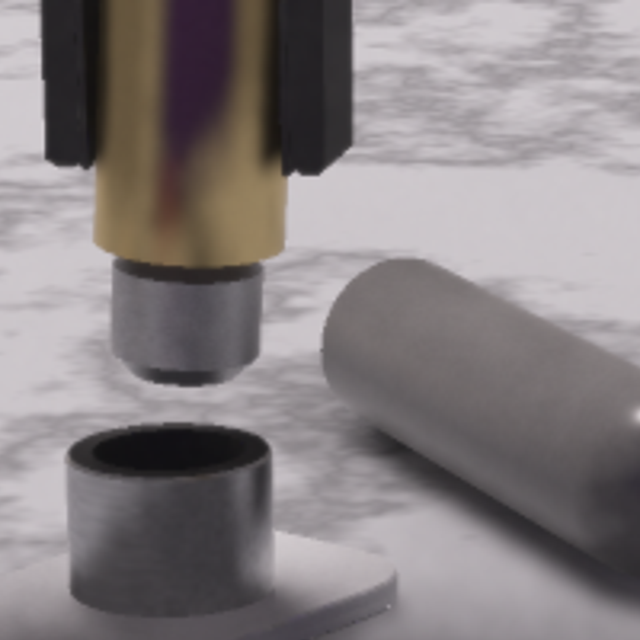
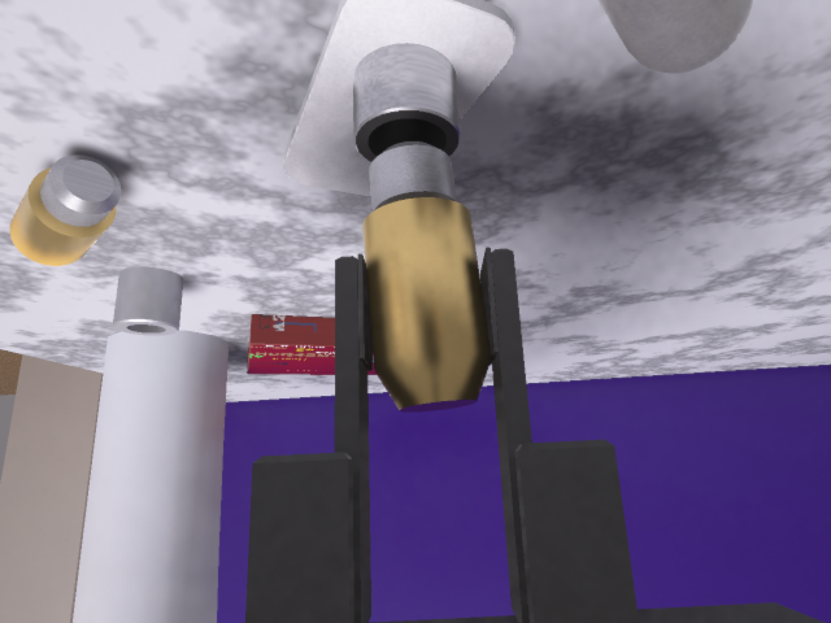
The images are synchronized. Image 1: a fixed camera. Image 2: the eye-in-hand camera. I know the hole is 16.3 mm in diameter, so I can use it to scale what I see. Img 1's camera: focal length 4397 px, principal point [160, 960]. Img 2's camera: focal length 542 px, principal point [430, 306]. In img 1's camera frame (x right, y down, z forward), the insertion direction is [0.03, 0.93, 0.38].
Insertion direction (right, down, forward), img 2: [-0.05, -0.96, 0.29]
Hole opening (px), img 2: [407, 142]
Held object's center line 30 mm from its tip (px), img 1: [194, 90]
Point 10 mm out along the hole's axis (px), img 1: [165, 357]
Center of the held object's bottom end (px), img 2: [409, 158]
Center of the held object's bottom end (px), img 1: [183, 372]
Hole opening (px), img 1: [168, 450]
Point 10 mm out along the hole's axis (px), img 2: [409, 185]
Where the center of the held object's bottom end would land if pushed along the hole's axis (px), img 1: [185, 436]
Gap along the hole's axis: 7.0 mm
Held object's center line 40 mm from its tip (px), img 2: [432, 361]

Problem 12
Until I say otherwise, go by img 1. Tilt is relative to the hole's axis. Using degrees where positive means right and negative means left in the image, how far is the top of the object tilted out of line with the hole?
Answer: 4°

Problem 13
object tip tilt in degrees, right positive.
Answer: -4

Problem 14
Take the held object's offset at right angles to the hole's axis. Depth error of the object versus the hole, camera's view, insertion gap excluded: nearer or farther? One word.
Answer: farther
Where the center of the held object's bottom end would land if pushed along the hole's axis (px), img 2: [407, 126]
